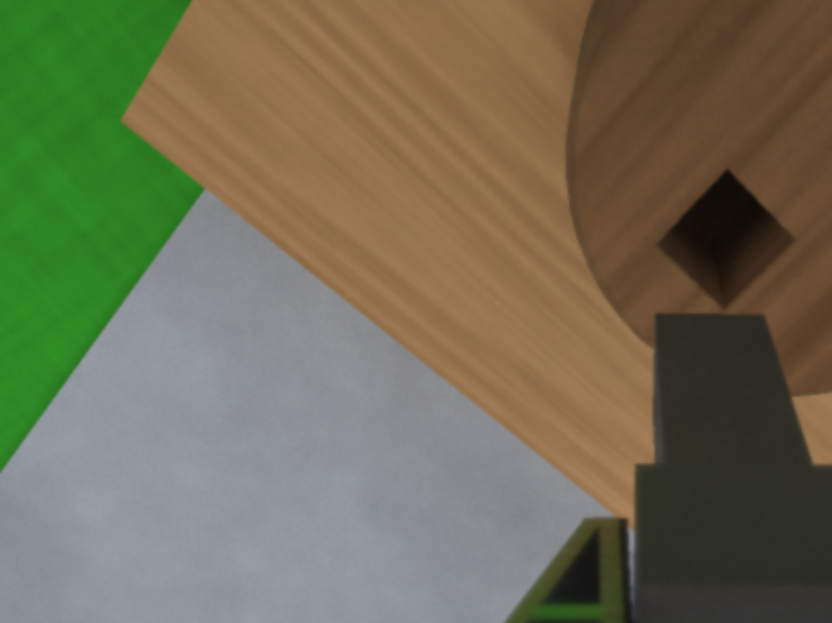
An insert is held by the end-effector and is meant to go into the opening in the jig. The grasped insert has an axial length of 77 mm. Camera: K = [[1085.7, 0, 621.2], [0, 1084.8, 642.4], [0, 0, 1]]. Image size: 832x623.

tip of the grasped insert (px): [706, 366]
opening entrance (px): [725, 242]
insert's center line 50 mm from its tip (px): [735, 540]
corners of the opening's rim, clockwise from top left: [727, 169], [795, 239], [724, 310], [656, 244]
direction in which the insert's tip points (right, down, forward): [0.01, -0.57, 0.82]
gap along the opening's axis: 30.2 mm
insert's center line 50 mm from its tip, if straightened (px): [736, 565]
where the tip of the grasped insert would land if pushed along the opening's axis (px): [695, 289]
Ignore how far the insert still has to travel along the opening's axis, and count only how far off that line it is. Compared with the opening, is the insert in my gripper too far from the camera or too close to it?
It's too far from the camera.
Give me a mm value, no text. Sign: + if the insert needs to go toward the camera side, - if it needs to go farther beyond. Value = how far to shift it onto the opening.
6.4
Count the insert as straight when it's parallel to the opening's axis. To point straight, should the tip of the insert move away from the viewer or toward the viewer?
toward
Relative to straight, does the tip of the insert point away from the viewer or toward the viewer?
away
